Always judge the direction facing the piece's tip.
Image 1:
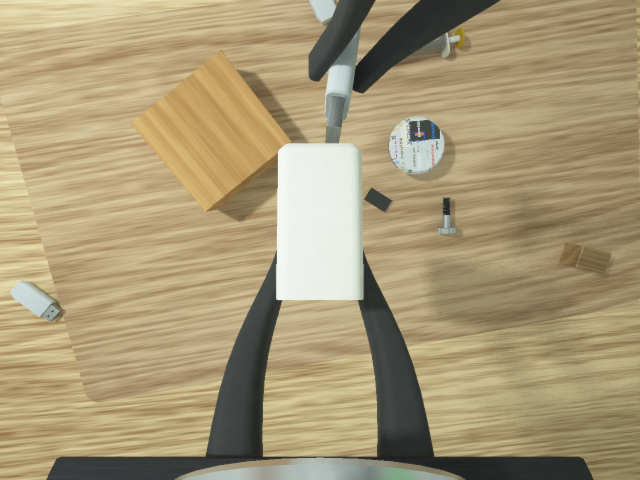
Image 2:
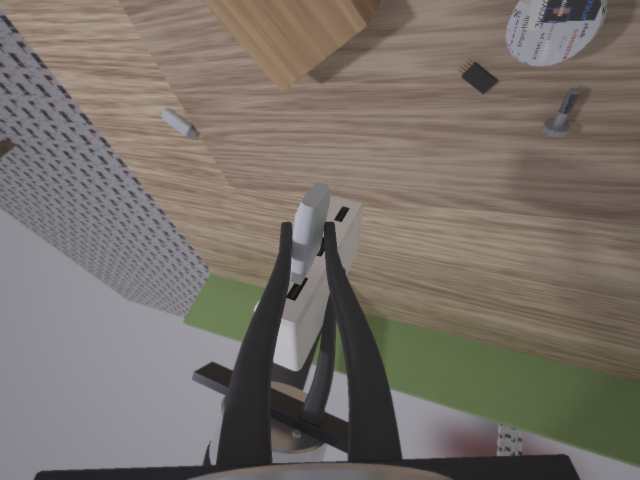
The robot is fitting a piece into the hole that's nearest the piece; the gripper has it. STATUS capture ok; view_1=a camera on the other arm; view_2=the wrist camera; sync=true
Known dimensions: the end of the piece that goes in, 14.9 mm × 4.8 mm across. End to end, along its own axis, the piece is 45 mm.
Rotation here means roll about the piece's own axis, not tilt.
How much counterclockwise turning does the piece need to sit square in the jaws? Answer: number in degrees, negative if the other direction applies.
-24.0
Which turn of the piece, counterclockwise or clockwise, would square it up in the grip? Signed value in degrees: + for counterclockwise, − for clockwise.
-24.0
